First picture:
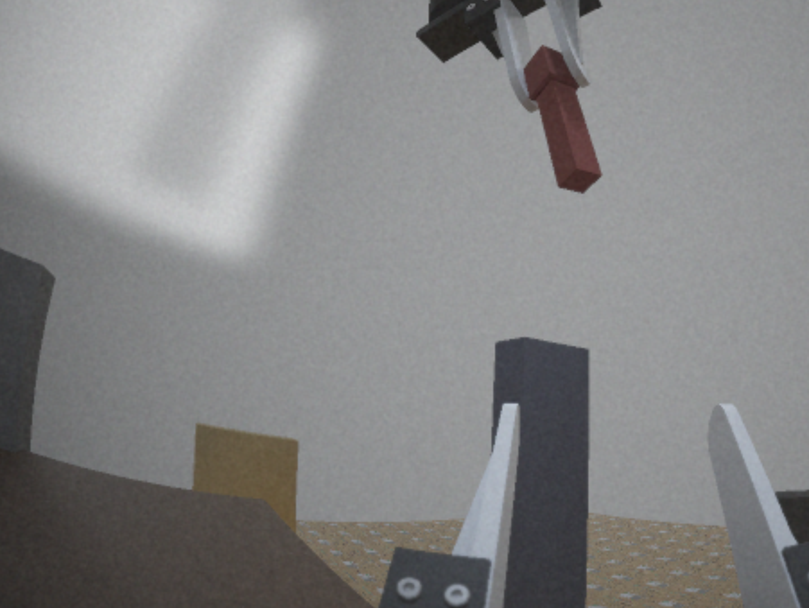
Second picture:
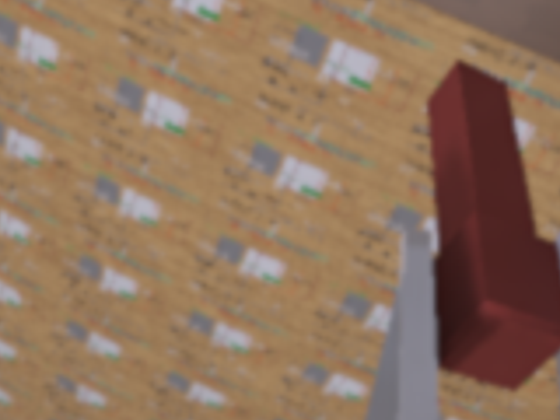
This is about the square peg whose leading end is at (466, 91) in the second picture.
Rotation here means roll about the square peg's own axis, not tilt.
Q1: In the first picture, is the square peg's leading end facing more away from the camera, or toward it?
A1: toward

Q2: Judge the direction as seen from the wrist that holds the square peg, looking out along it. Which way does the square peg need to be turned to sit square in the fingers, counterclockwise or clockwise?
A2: counterclockwise

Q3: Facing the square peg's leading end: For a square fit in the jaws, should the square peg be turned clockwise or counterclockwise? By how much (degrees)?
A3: clockwise, 28 degrees
